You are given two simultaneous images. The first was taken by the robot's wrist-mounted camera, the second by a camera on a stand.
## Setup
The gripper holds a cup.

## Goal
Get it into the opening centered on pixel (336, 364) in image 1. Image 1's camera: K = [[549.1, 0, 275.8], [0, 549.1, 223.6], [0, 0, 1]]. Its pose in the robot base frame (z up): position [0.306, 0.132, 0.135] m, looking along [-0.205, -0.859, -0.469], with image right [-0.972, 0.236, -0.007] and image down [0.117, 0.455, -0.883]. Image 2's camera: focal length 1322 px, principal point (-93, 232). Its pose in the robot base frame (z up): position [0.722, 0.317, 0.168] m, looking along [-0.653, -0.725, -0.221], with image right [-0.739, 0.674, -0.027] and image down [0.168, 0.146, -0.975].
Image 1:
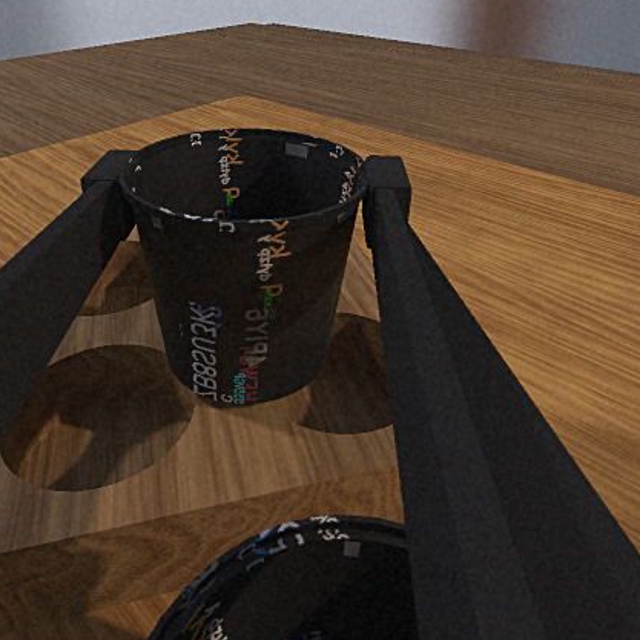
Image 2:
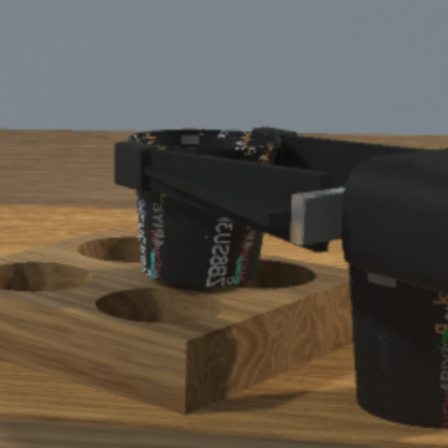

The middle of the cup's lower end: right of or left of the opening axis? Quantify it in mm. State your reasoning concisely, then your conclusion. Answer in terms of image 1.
Leading end at (247, 344), opening at (336, 364)
Gap along the axis ≈ 3.1 mm
Pushed straight in, it lands at (247, 352)
Its miss has a component of 89.1 px left
Scale that way ≈ 3.5 px/mm
Offset = 89.1 / 3.5 = 25.5 mm
Answer: 25.5 mm left

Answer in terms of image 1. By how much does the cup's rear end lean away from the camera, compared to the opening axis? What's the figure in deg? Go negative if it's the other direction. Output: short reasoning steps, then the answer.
Leading end at (247, 344)
50 mm back along its center line: (246, 184)
If it were straight, that would be at (240, 185)
The difference has a component of 0.8 px away from the camera
At about 1.69 px/mm, that's 0.8 / 1.69 = 0.5 mm
Its rear end leans asin(0.5 / 50) = 1° that way, so its leading end points towards the camera
Answer: 1

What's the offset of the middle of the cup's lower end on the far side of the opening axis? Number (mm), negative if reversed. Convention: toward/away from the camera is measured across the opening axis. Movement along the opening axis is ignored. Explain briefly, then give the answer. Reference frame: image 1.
Image 1: leading end at (247, 344), opening at (336, 364)
Image 2: leading end at (199, 272), opening at (254, 273)
Let g be the gap along the axis, d the offset away from image 1's camera, and s the offset to the right in image 1
s ≈ -25.5 mm
In image 1 it looks 3.4 mm out along the axis: 0.74 g + 0.67 d + 0.07 s = 3.4
In image 2 it looks -0.4 mm out along the axis: 0.97 g + 0.19 d + 0.17 s = -0.4
Solving: g = 3.2 mm, d = 4.2 mm
Answer: 4.2

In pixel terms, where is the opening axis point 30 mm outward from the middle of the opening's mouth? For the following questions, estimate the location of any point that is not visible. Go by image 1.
(342, 275)

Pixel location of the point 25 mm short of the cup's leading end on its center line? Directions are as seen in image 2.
(201, 211)

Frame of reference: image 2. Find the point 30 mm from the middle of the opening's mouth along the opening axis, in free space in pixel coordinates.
(257, 202)

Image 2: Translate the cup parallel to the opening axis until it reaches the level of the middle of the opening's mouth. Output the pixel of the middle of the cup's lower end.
(199, 279)
